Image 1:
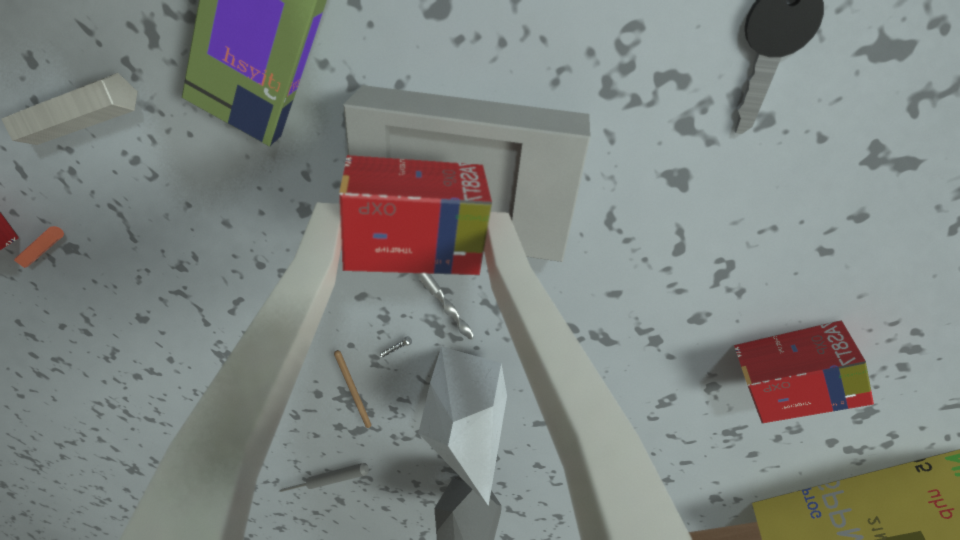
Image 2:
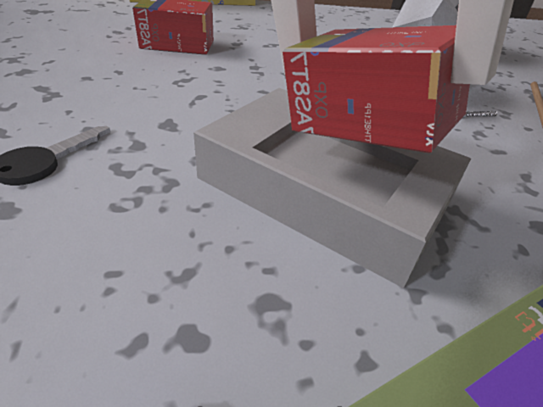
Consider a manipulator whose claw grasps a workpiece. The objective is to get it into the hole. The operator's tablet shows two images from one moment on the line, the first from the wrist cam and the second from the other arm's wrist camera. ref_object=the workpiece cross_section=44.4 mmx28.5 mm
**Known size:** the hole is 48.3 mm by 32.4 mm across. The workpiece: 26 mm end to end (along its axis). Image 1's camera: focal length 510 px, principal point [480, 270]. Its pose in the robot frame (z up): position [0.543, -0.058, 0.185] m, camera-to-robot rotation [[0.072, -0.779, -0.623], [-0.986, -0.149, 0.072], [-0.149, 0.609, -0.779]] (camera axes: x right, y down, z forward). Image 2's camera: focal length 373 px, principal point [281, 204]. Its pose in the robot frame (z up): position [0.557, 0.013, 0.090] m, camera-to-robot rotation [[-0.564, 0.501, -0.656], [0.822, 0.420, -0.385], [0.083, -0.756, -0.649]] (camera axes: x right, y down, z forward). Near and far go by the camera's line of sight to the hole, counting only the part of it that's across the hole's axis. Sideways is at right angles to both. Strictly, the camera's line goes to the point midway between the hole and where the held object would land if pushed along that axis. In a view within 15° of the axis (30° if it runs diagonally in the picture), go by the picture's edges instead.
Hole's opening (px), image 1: [451, 176]
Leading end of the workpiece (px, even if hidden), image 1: [414, 196]
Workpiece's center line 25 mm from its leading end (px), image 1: [415, 237]
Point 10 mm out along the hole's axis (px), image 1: [445, 189]
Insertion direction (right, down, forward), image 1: [0.15, -0.61, 0.78]
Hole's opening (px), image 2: [336, 153]
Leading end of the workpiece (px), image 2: [376, 124]
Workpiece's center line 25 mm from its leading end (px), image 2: [376, 39]
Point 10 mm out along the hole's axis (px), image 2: [341, 128]
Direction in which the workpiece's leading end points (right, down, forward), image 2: [0.13, 0.84, 0.53]
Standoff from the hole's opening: 14 mm
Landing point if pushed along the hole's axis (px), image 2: [365, 162]
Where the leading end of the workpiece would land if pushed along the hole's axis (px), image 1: [423, 176]
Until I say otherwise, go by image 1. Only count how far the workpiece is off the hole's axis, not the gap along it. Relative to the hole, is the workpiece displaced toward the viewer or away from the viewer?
Away from the viewer
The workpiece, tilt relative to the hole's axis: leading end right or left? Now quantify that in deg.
Left, 14°
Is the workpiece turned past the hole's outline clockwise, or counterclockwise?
clockwise
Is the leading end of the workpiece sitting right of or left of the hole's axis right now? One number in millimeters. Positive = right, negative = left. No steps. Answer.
-9
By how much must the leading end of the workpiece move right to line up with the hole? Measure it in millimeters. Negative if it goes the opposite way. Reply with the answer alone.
9
